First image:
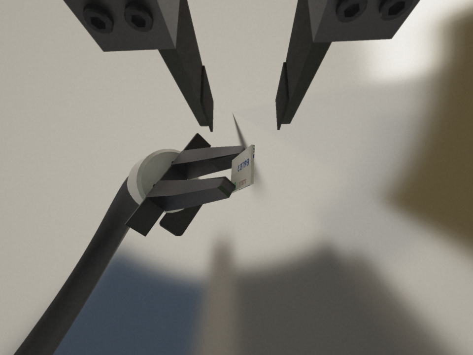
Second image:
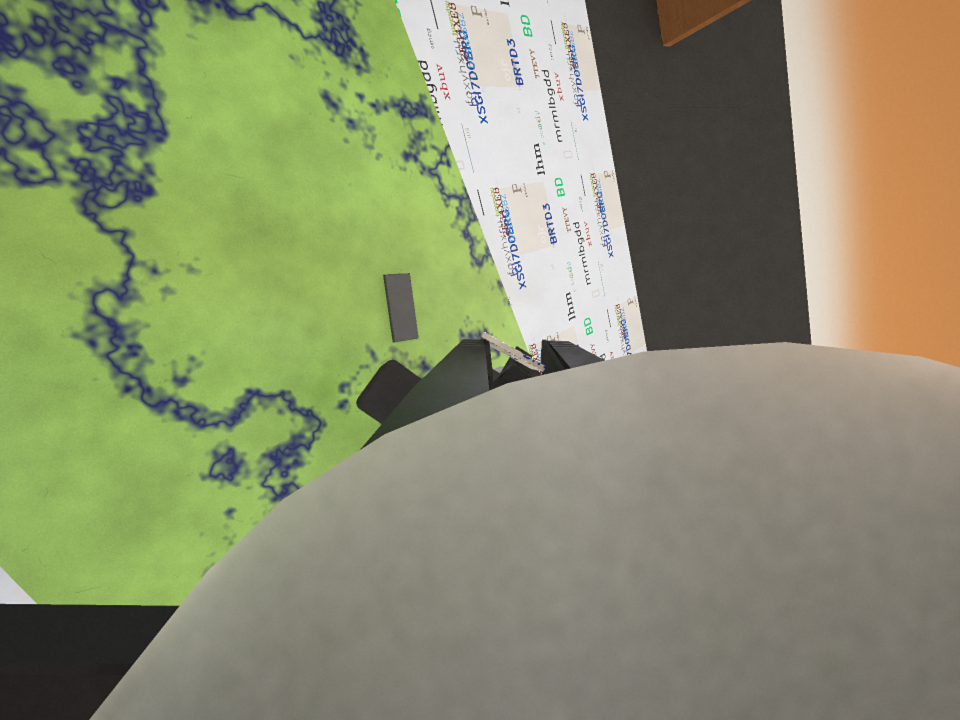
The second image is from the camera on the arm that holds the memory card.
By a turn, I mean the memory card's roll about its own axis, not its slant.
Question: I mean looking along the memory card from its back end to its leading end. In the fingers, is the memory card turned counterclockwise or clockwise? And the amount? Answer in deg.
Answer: 28° clockwise
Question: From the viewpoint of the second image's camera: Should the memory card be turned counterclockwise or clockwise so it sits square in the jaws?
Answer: counterclockwise
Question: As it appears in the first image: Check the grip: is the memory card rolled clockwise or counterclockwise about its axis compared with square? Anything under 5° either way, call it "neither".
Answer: counterclockwise
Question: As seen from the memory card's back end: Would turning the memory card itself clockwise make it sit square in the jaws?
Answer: no
